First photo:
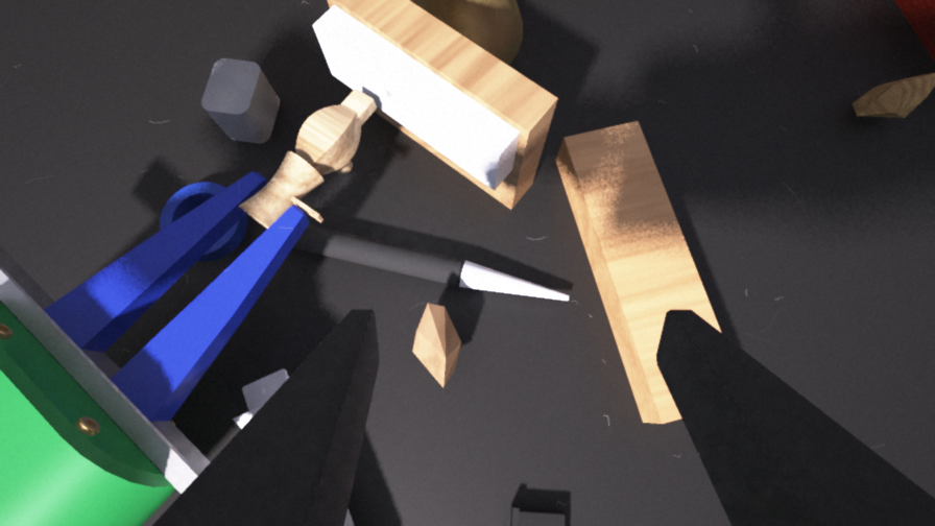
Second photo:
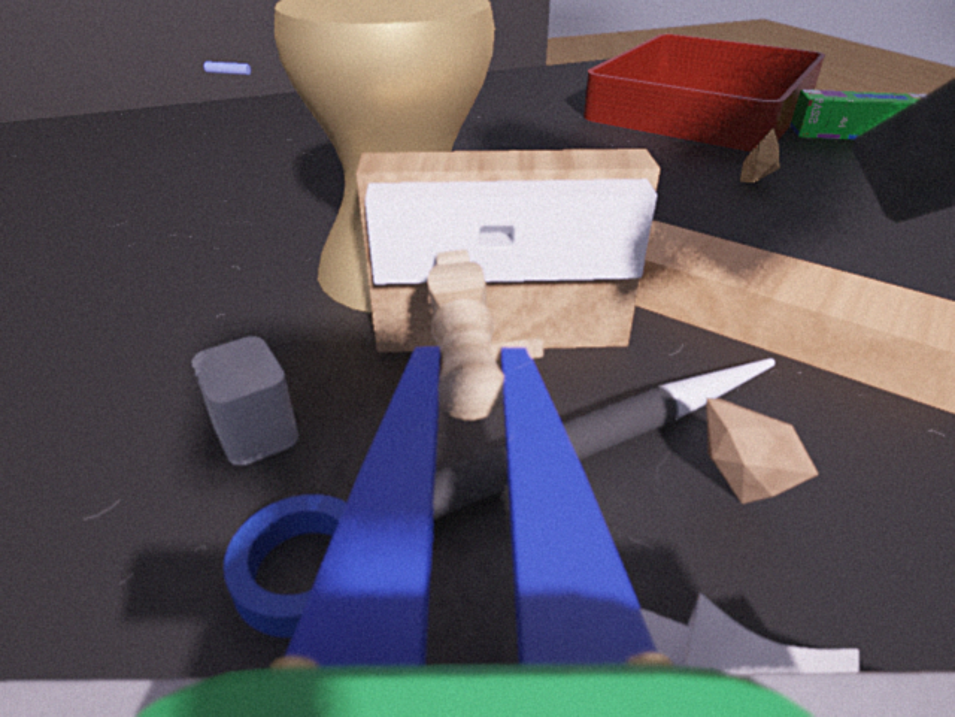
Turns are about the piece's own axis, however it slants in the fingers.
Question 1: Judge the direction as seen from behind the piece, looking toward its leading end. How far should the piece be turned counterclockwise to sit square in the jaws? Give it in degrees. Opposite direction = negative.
-5
